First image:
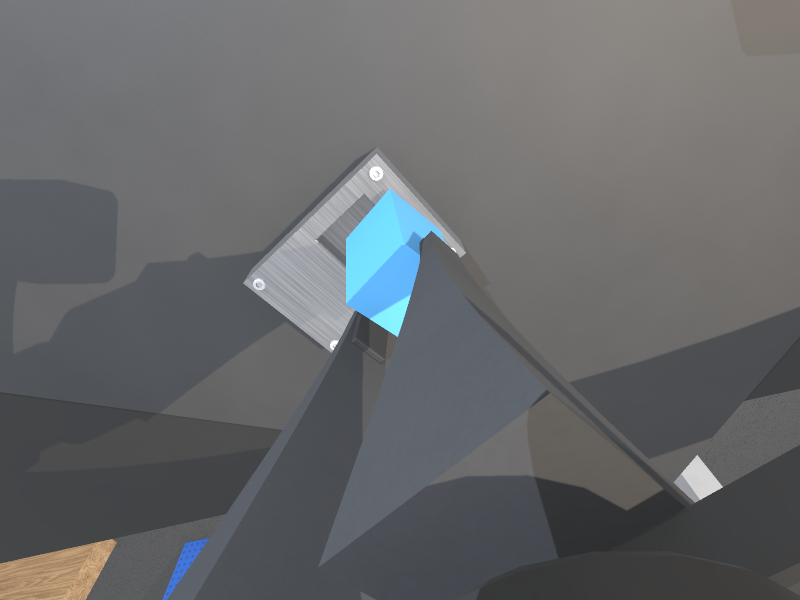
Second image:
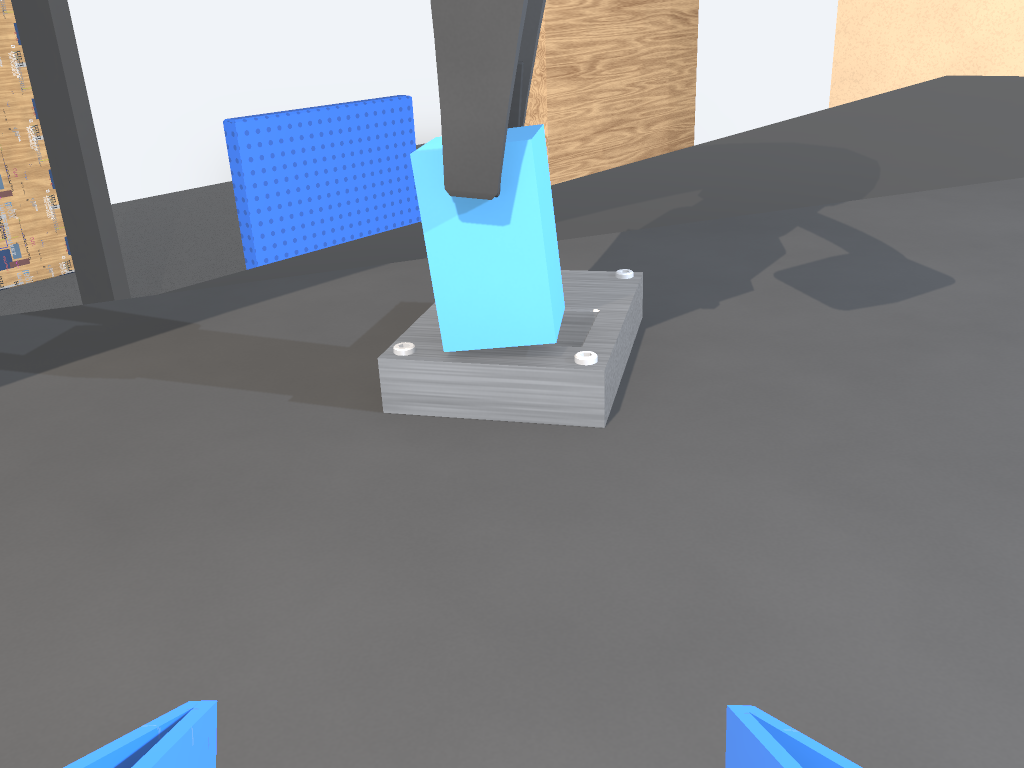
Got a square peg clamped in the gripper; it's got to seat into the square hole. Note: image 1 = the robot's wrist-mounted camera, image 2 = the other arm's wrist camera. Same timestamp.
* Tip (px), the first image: (393,234)
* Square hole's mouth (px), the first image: (364,241)
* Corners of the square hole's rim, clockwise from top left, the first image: (316,240), (364,195), (410,243), (363,283)
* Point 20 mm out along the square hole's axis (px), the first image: (362,260)
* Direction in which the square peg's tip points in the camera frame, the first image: [-0.10, -0.55, 0.83]
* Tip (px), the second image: (507,328)
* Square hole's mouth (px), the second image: (536,325)
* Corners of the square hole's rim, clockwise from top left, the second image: (499,306), (597,310), (580,346), (471,341)
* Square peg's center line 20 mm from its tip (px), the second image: (496,256)
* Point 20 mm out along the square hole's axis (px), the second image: (534,256)
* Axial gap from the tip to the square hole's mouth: 3 mm
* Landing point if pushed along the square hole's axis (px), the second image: (507,340)
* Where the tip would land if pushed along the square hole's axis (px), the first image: (392,231)

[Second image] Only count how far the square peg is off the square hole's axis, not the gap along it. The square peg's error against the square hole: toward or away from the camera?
Toward

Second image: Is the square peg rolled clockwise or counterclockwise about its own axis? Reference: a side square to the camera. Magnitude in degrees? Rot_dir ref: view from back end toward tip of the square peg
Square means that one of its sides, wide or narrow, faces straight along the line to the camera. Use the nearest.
10 deg clockwise

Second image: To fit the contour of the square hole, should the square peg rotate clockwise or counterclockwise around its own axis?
Clockwise

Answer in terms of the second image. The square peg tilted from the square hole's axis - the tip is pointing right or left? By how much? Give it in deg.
5 deg right

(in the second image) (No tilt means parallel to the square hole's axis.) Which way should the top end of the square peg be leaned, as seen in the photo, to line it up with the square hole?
Right

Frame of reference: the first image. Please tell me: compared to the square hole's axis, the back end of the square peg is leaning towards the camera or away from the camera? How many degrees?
4 deg away

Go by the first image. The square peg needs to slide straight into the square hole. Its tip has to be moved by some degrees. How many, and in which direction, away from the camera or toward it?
4 degrees, away from the camera.
